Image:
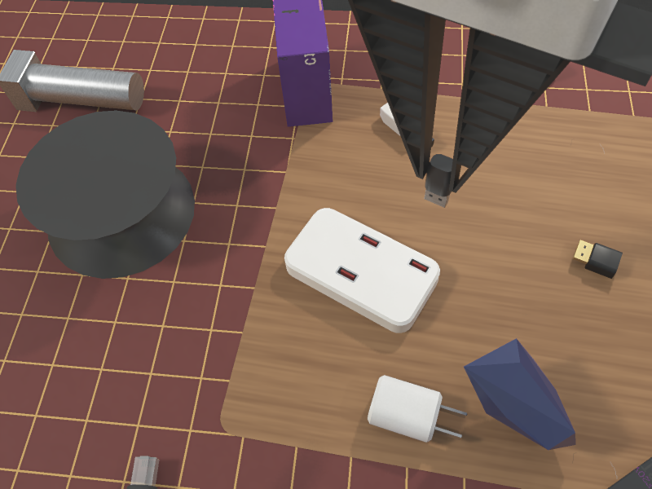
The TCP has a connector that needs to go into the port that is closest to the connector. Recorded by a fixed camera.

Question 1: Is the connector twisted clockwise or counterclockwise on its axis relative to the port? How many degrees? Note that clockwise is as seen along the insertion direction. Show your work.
Across its tip, its midline runs from (425, 196) to (446, 205)
Matched to the port, that would run from (425, 195) to (446, 205)
So it's rolled about 2° counterclockwise
=> 2° counterclockwise

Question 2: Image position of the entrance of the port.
(418, 265)

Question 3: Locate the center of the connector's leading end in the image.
(436, 200)

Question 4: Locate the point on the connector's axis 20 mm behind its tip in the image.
(440, 178)

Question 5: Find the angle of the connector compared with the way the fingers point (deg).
6

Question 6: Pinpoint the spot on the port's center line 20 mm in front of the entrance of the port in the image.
(421, 249)

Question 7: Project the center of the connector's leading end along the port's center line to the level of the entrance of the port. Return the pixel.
(423, 266)

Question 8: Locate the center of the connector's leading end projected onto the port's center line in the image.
(430, 200)
